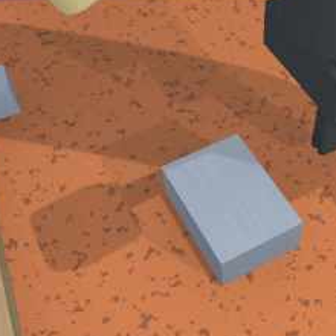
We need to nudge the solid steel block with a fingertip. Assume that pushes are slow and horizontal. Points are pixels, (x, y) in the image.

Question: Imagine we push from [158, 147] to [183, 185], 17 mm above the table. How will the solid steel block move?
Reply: It slides, and turns counterclockwise by about 10° (seen from above).
